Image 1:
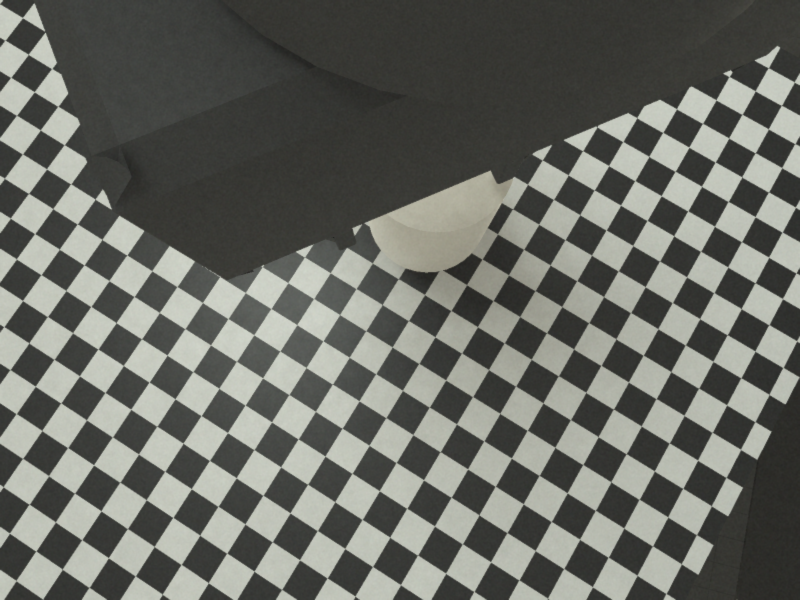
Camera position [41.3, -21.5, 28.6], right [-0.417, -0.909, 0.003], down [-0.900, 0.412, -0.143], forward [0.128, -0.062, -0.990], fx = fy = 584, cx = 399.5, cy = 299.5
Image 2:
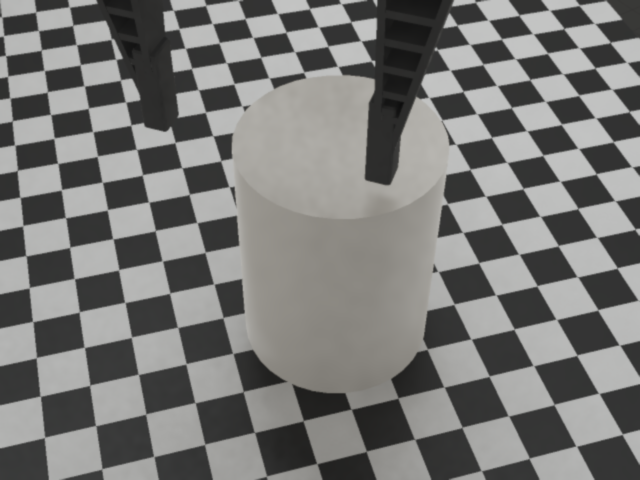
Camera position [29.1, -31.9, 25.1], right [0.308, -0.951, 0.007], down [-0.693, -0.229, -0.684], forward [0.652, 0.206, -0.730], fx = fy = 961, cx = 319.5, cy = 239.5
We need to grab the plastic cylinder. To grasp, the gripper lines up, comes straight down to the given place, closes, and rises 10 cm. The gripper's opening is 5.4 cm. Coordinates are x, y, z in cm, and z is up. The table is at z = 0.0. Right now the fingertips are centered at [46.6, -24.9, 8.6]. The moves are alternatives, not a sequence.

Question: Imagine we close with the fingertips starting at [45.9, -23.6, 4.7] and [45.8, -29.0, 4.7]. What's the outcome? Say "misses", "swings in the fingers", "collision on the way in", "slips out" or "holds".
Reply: slips out

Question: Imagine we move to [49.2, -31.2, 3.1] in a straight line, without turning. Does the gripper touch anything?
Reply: Yes

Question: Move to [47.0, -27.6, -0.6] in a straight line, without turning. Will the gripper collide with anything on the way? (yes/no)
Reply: yes
